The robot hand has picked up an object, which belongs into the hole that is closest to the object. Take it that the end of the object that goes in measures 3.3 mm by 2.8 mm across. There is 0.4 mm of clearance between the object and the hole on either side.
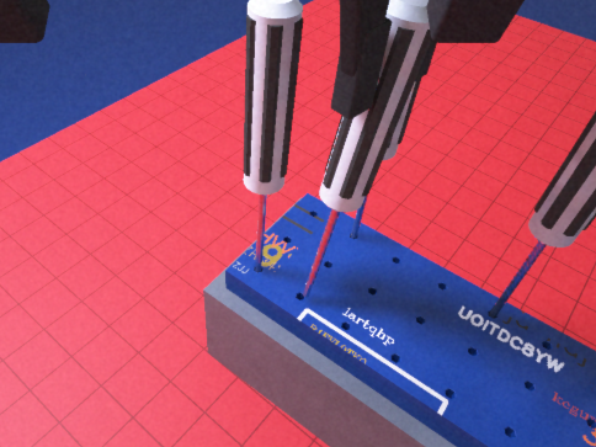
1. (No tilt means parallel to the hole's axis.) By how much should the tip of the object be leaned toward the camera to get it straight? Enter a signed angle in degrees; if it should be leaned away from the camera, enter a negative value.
-2.9°
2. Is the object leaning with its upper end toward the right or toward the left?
Its upper end is leaning toward the right.
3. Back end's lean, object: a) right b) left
a
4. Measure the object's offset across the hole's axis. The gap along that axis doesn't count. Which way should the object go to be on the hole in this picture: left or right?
left
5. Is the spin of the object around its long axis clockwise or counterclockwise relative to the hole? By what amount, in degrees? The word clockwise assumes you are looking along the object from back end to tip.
Can't tell exactly from this view: somewhere between 18.0° clockwise and 31.0° counterclockwise. I'd look again from closer, or from another side.
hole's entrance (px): (300, 296)
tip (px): (305, 294)
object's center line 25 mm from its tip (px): (318, 259)
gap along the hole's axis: 3.3 mm
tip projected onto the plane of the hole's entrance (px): (305, 299)
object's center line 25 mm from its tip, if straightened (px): (312, 260)
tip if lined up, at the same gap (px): (301, 292)
